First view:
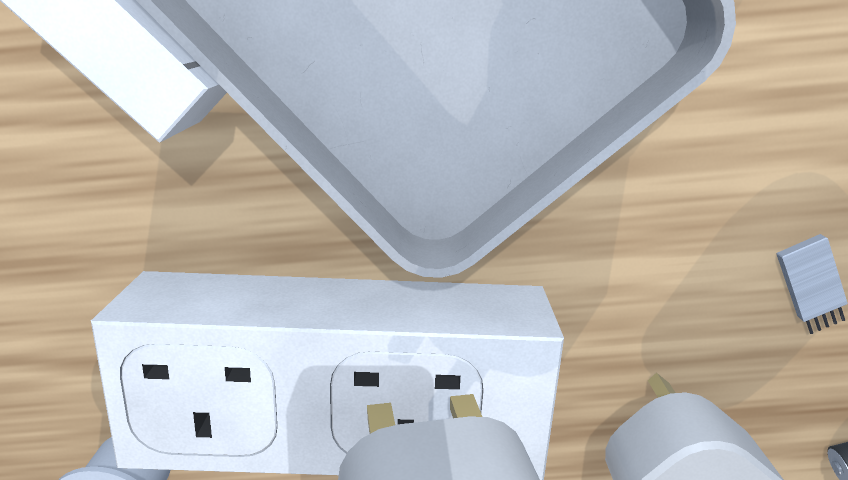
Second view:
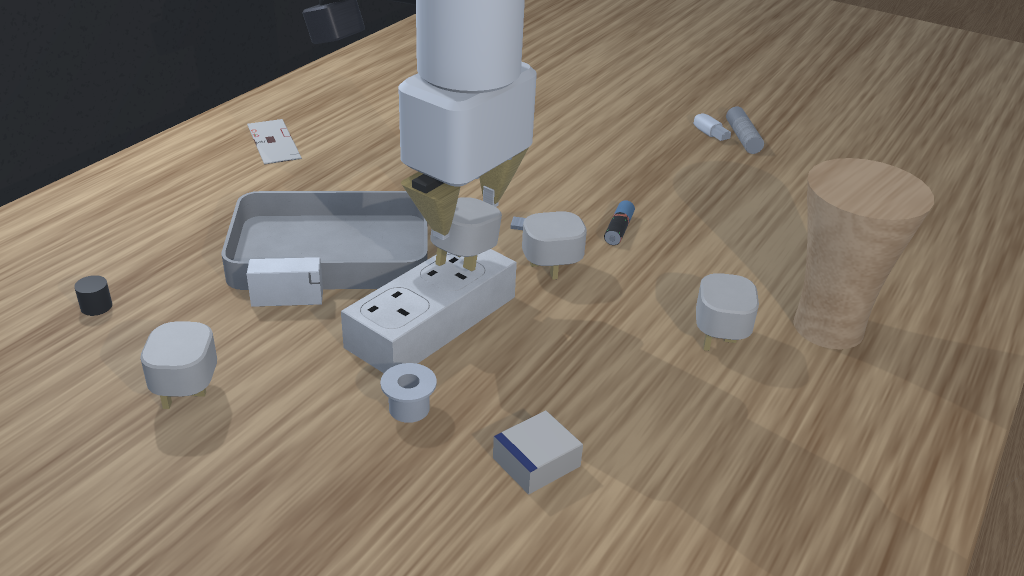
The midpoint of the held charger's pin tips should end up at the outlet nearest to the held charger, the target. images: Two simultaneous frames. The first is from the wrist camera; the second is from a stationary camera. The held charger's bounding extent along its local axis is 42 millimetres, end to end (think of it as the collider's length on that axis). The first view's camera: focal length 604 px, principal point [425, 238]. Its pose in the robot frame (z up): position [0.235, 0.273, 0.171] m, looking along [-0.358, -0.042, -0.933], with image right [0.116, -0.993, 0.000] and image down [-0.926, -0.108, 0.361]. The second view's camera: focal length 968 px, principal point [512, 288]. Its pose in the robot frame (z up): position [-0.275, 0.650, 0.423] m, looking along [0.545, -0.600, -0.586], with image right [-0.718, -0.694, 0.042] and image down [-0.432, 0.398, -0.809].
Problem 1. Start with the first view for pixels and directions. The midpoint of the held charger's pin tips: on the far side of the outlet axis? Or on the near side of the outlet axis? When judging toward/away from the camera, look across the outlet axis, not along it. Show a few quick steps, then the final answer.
The first view: leading end at [420, 433], outlet at [406, 409]
The second view: leading end at [460, 265], outlet at [452, 271]
Let g be the gap along the axis, d the offset away from the first view's camera, and s the offset to the right in the first view
s ≈ 4.2 mm
In the first view it looks 6.1 mm out along the axis: 0.6 g + 0.8 d - 0.02 s = 6.1
In the second view it looks 4.9 mm out along the axis: 0.82 g - 0.38 d + 0.43 s = 4.9
Solving: g = 5.5 mm, d = 3.6 mm
Final answer: far side

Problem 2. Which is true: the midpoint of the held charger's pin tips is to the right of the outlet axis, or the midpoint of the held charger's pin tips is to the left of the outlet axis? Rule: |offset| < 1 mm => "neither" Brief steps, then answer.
Leading end at [420, 433], outlet at [406, 409]
Gap along the axis ≈ 5.4 mm
Pushed straight in, it lands at [420, 420]
Its miss has a component of 15.0 px right
Scale that way ≈ 3.6 px/mm
Offset = 15.0 / 3.6 = 4.2 mm
Final answer: right

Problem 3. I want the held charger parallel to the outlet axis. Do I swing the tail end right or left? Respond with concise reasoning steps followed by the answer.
Leading end at [420, 433]
10 mm back along its center line: [426, 459]
If it were straight, that would be at [420, 459]
The difference has a component of 6.7 px right
At about 3.92 px/mm, that's 6.7 / 3.92 = 1.7 mm
Its tail end leans asin(1.7 / 10) = 10° that way, so its leading end points left
Final answer: left
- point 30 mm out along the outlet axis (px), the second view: [453, 235]
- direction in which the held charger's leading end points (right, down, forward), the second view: [-0.15, 0.87, 0.47]
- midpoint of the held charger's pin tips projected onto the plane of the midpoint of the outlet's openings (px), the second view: [460, 271]

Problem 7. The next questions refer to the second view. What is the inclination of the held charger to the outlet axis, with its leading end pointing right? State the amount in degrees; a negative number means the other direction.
-6

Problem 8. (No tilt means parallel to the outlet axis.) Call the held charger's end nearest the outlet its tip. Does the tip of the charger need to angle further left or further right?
Further right

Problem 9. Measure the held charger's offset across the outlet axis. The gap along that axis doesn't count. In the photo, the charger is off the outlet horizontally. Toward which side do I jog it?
The left side

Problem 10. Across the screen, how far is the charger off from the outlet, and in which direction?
5.4 mm to the right
